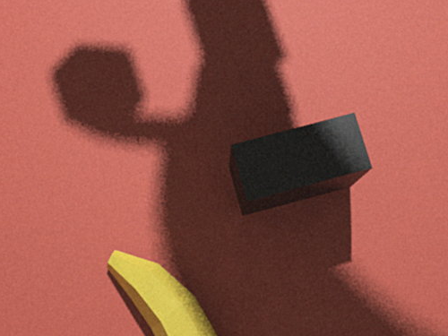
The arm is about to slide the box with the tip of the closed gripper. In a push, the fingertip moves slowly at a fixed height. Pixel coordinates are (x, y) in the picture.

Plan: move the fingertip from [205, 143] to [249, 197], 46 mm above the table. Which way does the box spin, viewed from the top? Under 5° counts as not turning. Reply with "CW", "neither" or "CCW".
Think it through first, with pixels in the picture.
In the picture, it goes mostly down.
The center of mass is at [294, 167]. Projected to the push's height, it's at [297, 163].
The push's line passes left of the center of mass.
Pushing down, left of the center of mass, turns it counterclockwise.
Answer: CCW
